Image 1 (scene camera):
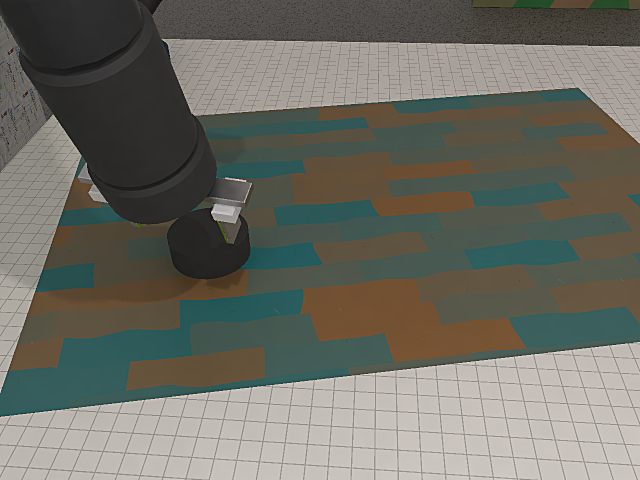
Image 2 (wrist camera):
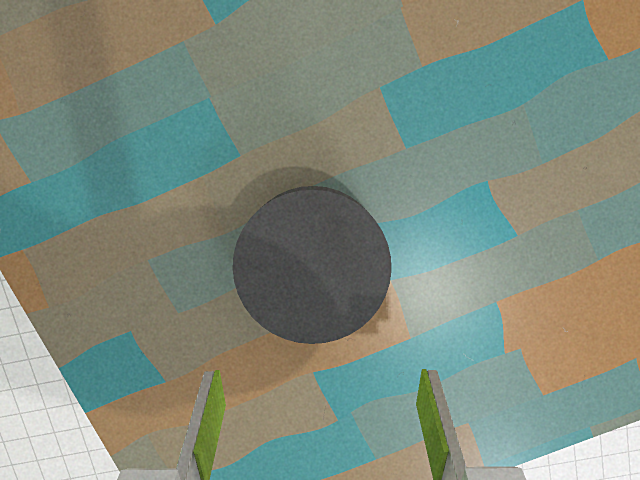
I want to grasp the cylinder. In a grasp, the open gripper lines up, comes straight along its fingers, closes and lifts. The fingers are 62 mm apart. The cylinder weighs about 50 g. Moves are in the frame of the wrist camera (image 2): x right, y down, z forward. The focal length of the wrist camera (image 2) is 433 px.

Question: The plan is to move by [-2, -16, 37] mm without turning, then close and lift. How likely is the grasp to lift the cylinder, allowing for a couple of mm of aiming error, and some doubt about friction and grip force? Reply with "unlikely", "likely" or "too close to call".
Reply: too close to call
